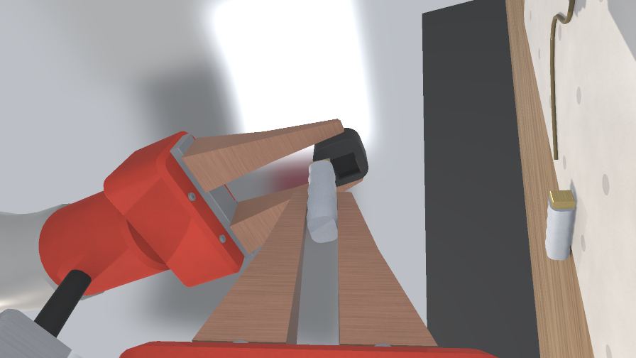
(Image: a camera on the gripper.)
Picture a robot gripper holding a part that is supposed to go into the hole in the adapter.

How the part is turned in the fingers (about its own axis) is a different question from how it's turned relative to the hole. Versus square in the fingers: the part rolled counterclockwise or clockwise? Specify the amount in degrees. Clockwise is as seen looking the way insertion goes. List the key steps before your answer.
Across its tip, its midline runs from (313, 170) to (331, 166)
Square in the fingers, that would run from (312, 168) to (331, 168)
So it's rolled about 13° counterclockwise
So: Counterclockwise, 13 deg

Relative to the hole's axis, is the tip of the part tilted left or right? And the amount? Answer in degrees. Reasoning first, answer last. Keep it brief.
Tip at (322, 168)
50 mm back along its center line: (323, 227)
If it were straight, that would be at (318, 224)
The difference has a component of 4.4 px right
At about 2.27 px/mm, that's 4.4 / 2.27 = 1.9 mm
Its tail end leans asin(1.9 / 50) = 2° that way, so its tip points left
So: Left, 2 deg

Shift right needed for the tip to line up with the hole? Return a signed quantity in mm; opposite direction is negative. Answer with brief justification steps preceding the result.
Tip at (322, 168), hole at (346, 166)
Gap along the axis ≈ 1.8 mm
Pushed straight in, it lands at (322, 166)
Its miss has a component of 23.8 px left
Scale that way ≈ 1.77 px/mm
Offset = 23.8 / 1.77 = 13.4 mm
So: 13.4

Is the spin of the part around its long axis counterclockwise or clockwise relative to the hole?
Clockwise
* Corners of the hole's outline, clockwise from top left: (331, 161), (352, 153), (360, 171), (339, 178)
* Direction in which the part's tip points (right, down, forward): [0.00, -0.55, 0.84]
